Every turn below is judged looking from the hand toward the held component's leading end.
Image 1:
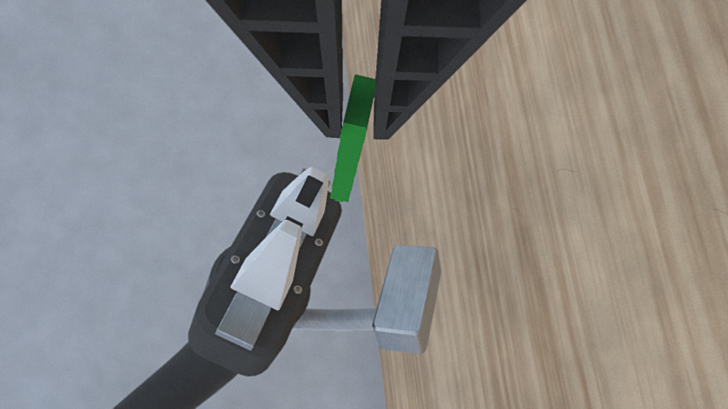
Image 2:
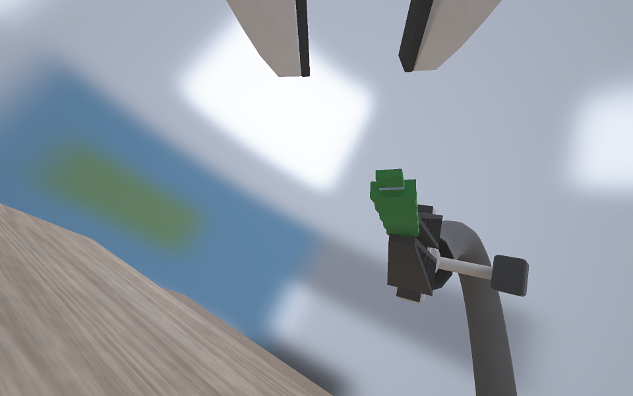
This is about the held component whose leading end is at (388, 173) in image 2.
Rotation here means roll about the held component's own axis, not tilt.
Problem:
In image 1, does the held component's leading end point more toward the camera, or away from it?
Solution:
away

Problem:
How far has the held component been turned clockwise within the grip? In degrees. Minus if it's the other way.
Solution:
+10

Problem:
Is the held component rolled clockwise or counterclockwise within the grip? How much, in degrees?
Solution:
10 deg clockwise
